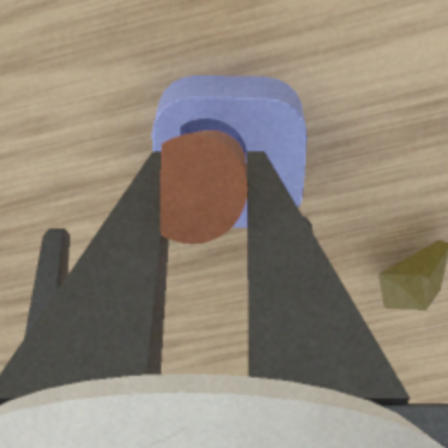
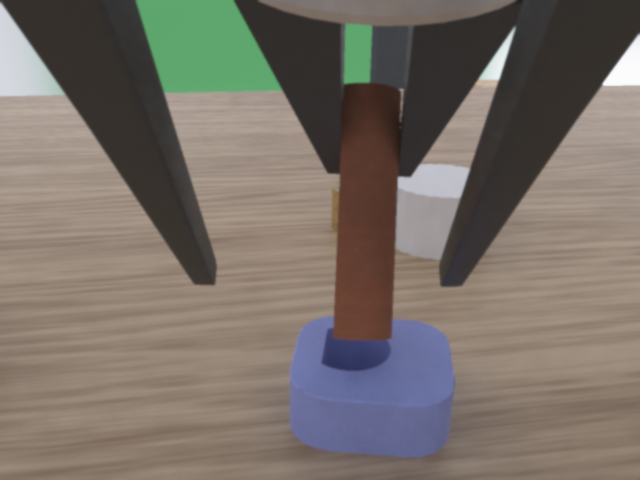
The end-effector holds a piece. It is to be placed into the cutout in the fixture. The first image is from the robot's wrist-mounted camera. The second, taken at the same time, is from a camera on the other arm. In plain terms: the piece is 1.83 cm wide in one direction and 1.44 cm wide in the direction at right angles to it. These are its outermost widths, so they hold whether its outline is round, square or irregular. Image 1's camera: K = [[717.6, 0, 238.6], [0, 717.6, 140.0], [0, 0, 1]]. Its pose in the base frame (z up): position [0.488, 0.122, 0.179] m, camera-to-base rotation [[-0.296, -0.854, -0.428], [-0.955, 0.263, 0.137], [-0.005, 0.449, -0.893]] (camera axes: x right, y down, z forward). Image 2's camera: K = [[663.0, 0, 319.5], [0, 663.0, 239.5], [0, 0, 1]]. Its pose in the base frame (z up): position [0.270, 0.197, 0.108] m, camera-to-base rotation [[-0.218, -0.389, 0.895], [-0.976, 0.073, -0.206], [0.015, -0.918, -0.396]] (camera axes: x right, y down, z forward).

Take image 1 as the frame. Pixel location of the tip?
(210, 166)

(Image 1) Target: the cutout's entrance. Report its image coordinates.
(206, 155)

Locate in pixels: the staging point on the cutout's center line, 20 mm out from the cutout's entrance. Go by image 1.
(202, 195)

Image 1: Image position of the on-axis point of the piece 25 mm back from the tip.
(204, 173)

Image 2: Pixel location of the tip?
(355, 336)

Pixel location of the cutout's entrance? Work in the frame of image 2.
(349, 347)

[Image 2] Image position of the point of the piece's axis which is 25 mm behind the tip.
(359, 236)

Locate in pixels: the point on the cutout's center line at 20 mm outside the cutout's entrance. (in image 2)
(352, 276)

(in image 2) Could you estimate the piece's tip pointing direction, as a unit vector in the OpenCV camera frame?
[-0.04, 1.00, -0.03]

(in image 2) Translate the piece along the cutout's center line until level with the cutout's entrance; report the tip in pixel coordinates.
(354, 349)

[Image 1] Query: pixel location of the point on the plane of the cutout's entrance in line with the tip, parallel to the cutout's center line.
(211, 158)

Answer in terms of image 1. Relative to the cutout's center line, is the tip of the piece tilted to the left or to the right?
right

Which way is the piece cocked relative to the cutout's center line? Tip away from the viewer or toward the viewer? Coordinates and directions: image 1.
away

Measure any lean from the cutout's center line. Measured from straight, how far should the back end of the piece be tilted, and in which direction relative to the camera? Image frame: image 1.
25.1°, away from the camera
